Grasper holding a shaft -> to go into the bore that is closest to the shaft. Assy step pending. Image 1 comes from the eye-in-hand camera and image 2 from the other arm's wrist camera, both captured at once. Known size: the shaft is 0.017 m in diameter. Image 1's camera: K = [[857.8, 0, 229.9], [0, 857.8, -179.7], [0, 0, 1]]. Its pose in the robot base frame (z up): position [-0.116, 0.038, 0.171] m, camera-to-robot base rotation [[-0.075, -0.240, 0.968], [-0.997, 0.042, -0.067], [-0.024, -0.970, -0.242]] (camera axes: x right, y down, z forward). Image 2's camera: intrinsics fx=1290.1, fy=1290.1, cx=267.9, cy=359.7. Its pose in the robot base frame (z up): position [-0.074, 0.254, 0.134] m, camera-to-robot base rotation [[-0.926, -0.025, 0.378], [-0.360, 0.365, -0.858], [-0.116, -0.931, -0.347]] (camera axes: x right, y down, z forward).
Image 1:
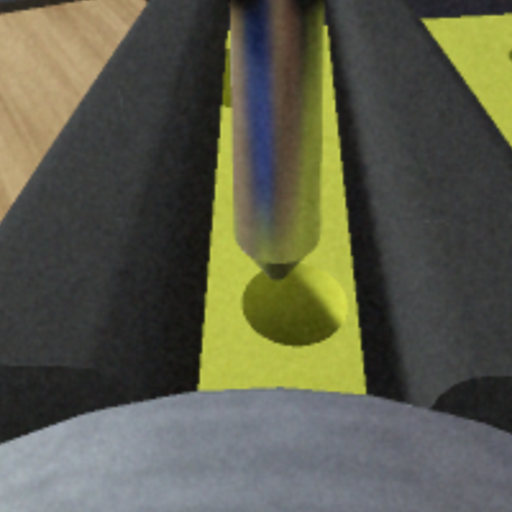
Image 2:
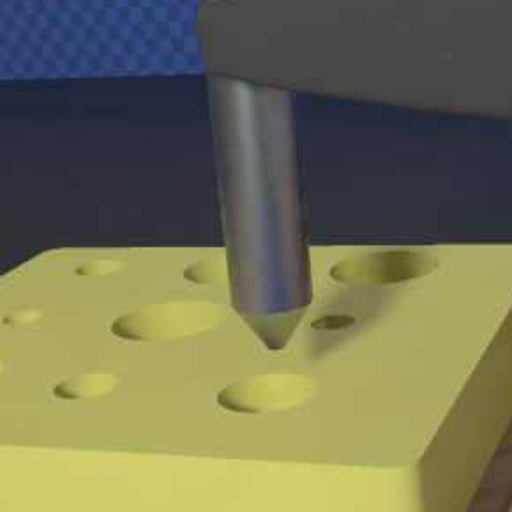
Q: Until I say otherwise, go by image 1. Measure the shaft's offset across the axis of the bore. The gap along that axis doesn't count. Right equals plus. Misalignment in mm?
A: -3.5 mm

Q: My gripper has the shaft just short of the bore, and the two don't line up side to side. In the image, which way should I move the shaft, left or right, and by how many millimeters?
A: Right, 3.5 mm

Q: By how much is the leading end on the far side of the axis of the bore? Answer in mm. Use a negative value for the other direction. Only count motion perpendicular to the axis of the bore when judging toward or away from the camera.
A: -5.8

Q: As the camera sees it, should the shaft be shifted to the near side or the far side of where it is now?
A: the far side

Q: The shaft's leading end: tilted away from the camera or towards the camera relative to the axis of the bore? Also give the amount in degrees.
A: away, 1 deg

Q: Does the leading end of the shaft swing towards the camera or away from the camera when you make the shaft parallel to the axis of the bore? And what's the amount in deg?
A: towards, 1 deg
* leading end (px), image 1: (276, 273)
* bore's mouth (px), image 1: (294, 302)
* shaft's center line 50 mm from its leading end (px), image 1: (276, 47)
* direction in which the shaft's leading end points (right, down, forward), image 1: [0.01, 0.96, 0.26]
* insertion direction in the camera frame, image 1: [0.02, 0.97, 0.24]
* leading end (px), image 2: (276, 347)
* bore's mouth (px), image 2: (267, 392)
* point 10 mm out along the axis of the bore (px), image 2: (261, 349)
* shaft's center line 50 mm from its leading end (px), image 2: (253, 106)
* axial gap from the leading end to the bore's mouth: 12.2 mm
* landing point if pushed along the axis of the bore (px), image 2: (283, 401)
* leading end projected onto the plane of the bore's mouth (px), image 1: (277, 324)
